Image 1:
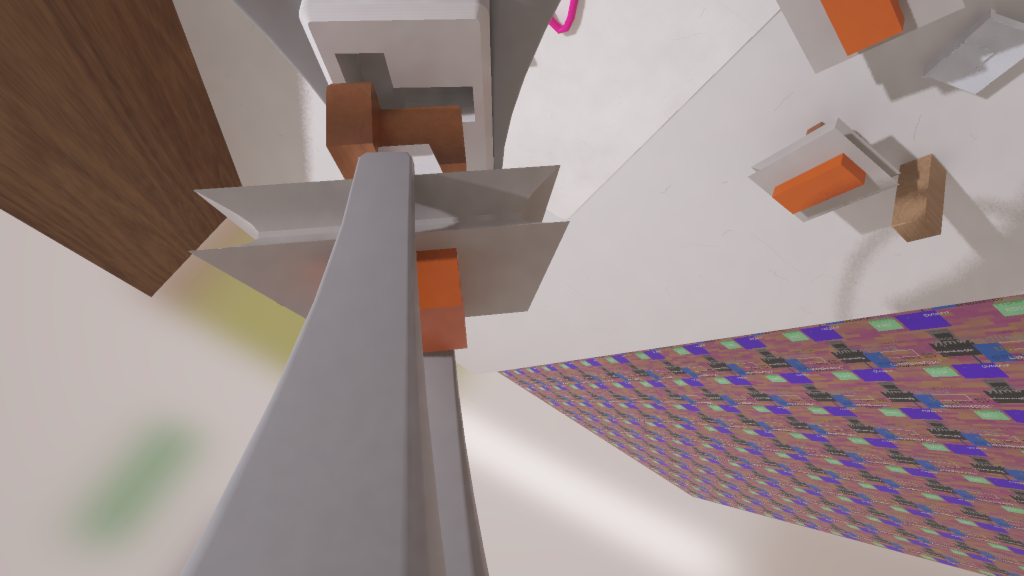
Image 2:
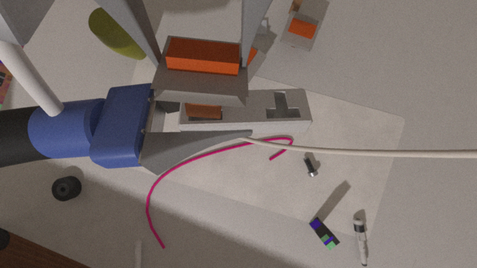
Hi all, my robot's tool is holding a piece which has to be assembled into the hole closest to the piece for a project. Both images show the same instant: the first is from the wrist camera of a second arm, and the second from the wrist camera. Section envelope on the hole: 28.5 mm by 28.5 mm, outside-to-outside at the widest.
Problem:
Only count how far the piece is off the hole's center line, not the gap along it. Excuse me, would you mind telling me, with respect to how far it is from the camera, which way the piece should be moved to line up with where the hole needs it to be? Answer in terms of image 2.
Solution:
Farther from the camera
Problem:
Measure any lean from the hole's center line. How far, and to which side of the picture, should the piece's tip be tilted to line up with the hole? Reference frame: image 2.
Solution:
8° to the right
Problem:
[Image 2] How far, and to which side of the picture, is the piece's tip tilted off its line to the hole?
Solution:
8° to the left
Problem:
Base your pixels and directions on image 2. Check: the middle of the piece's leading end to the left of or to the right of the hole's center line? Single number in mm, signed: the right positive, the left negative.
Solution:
-0.4
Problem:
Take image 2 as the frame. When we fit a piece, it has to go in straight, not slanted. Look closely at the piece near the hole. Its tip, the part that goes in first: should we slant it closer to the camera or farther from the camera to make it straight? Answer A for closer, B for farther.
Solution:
B
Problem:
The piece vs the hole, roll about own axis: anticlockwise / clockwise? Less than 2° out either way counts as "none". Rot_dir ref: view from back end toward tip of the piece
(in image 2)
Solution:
clockwise
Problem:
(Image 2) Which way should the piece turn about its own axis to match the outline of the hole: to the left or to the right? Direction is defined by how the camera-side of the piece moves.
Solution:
right
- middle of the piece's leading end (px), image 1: (404, 121)
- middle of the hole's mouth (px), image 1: (414, 105)
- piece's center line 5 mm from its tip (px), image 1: (405, 139)
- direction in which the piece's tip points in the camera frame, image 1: [-0.11, -0.96, 0.27]
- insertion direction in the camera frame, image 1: [-0.02, -0.92, 0.39]
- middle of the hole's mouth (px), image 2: (205, 106)
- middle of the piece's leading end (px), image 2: (205, 105)
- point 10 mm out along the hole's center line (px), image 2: (204, 99)
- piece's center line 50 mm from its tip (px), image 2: (204, 52)
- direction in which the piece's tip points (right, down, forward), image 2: [-0.11, 0.54, 0.83]
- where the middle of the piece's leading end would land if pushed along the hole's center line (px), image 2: (205, 108)
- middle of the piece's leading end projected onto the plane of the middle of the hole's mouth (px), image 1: (405, 106)
